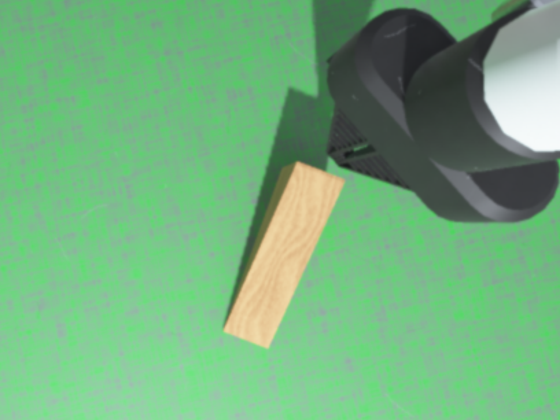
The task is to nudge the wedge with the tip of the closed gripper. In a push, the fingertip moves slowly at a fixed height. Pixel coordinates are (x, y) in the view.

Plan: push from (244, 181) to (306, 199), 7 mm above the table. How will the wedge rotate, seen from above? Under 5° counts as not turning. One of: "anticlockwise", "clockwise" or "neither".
clockwise
